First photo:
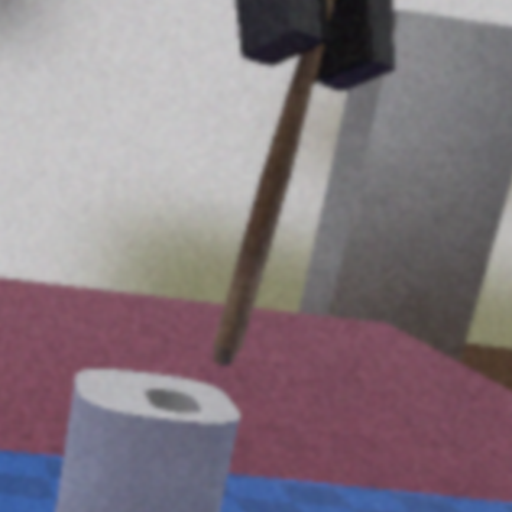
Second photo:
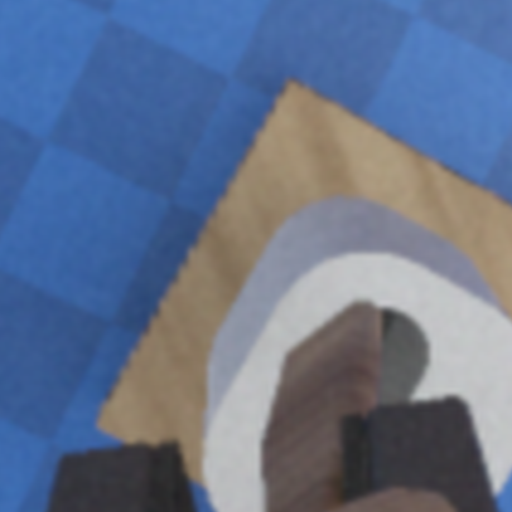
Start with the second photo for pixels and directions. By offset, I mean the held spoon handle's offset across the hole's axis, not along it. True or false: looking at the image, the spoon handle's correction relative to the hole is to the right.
True

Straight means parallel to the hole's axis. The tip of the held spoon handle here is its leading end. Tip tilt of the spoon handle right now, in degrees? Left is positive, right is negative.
-5°

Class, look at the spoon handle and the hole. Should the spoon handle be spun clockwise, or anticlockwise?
anticlockwise

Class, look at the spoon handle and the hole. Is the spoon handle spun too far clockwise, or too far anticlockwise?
clockwise

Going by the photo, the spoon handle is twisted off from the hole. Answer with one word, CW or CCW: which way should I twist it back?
CCW

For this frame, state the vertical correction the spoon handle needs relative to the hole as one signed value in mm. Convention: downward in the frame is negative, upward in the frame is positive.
-8.6 mm

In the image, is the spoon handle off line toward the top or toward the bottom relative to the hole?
Toward the top

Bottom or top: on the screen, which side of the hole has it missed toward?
top

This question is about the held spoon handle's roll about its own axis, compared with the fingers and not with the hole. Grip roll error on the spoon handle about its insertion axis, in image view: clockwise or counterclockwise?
counterclockwise

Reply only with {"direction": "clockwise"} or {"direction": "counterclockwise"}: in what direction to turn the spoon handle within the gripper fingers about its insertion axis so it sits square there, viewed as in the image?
{"direction": "clockwise"}
